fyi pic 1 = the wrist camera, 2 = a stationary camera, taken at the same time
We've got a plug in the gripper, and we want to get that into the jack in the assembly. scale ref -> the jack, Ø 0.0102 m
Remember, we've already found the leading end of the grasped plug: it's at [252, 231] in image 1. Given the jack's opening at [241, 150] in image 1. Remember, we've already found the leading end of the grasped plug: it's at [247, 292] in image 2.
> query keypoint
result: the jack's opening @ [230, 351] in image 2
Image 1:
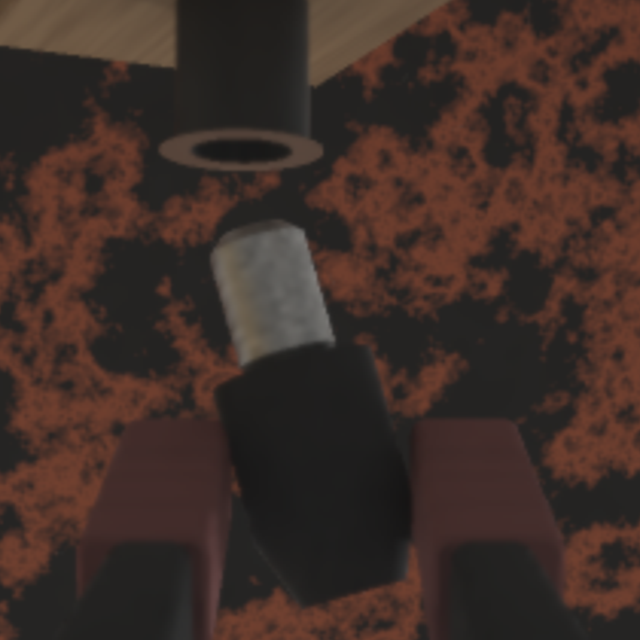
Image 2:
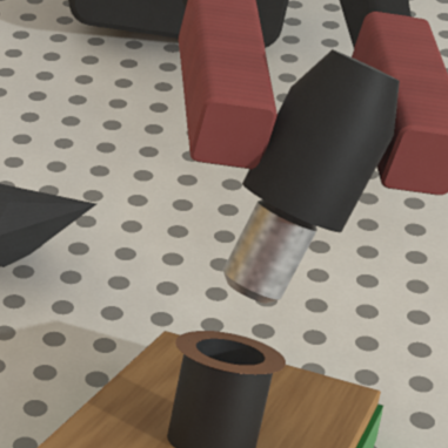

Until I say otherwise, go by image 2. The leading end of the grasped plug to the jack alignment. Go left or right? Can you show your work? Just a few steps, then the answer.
Tip at [247, 292], jack at [230, 351]
Gap along the axis ≈ 8.6 mm
Pushed straight in, it lands at [235, 346]
Its miss has a component of 4.3 px right
Scale that way ≈ 6.9 px/mm
Offset = 4.3 / 6.9 = 0.6 mm
Final answer: Left

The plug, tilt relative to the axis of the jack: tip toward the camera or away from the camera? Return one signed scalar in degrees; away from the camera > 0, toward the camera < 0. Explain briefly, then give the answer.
If it were straight, the plug would be seen about 73° from end-on
It's seen about 78° from end-on
Its back end leans 78 - 73 = 5° away from the camera, so its tip points toward the camera
Final answer: -5

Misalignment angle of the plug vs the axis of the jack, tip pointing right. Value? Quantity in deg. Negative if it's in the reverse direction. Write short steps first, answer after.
Tip at [247, 292]
30 mm back along its center line: [344, 105]
If it were straight, that would be at [291, 90]
The difference has a component of 56.2 px right
At about 7.32 px/mm, that's 56.2 / 7.32 = 7.7 mm
Its back end leans asin(7.7 / 30) = 15° that way, so its tip points left
Final answer: -15

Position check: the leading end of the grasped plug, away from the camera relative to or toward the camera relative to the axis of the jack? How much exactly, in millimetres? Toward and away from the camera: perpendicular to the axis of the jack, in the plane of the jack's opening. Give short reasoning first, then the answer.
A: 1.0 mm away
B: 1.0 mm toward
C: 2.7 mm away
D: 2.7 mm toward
Image 2: tip at [247, 292], jack at [230, 351]
Image 1: tip at [252, 231], jack at [241, 150]
Let g be the gap along the axis, d the offset away from image 2's camera, and s the offset to the right in image 2
s ≈ 0.6 mm
In image 2 it looks 9.0 mm out along the axis: 0.94 g + 0.34 d = 9.0
In image 1 it looks 7.7 mm out along the axis: 0.97 g - 0.24 d + 0.05 s = 7.7
Solving: g = 8.6 mm, d = 2.7 mm
Final answer: C
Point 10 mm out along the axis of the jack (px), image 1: [241, 250]
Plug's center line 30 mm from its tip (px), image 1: [336, 531]
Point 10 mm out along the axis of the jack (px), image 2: [244, 287]
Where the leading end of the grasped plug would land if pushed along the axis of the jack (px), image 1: [253, 144]

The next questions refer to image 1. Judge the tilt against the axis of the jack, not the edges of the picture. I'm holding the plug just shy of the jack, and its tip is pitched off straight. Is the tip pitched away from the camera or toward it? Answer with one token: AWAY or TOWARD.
AWAY

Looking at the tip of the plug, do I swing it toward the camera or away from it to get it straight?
Toward
